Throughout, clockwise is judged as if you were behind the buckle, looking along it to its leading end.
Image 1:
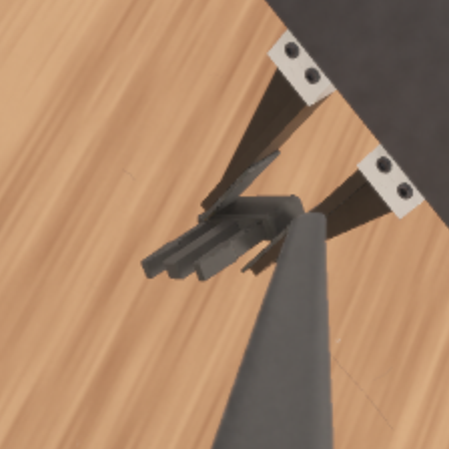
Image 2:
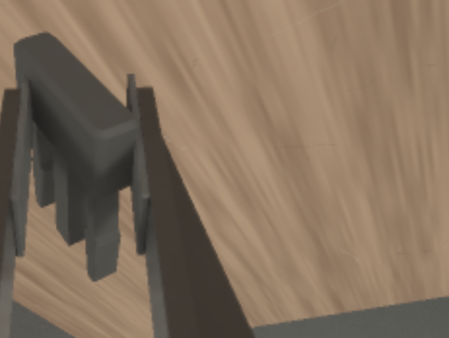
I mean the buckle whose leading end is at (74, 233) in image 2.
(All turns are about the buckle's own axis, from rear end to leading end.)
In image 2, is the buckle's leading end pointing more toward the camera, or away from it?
away
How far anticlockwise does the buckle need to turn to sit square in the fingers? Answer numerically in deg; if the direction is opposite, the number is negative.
-29
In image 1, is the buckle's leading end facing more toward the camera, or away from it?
toward
